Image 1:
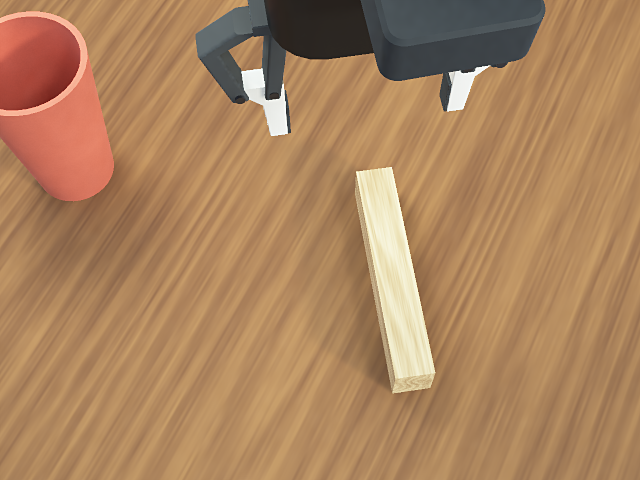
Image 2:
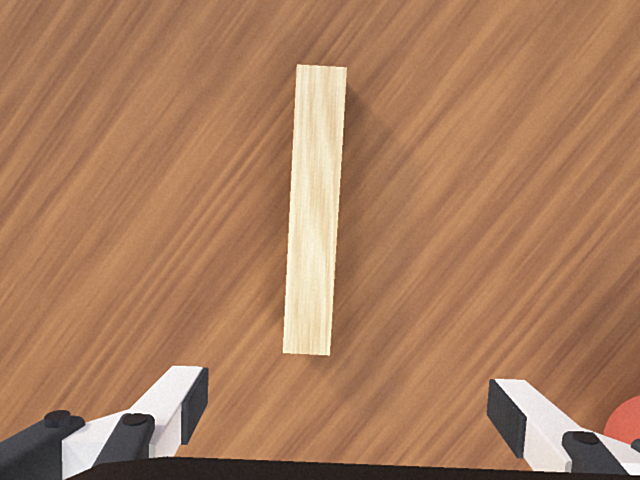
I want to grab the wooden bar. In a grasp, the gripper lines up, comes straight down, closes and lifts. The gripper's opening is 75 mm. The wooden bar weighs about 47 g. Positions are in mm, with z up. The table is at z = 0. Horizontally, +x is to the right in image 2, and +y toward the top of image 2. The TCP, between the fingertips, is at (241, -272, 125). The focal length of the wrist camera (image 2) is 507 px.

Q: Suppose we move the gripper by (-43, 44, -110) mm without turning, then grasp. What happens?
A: A finger hits the wooden bar on the way in.

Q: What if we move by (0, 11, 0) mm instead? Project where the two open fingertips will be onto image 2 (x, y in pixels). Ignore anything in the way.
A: (207, 345) and (489, 357)

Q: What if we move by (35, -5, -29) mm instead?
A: (335, 362) and (564, 372)

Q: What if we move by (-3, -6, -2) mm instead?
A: (198, 401) and (471, 412)

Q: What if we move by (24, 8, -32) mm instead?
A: (303, 323) and (530, 333)

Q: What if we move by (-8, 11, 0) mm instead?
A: (176, 344) and (458, 356)

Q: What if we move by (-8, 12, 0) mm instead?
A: (176, 343) and (457, 354)

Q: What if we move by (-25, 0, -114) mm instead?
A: (207, 290) and (359, 297)
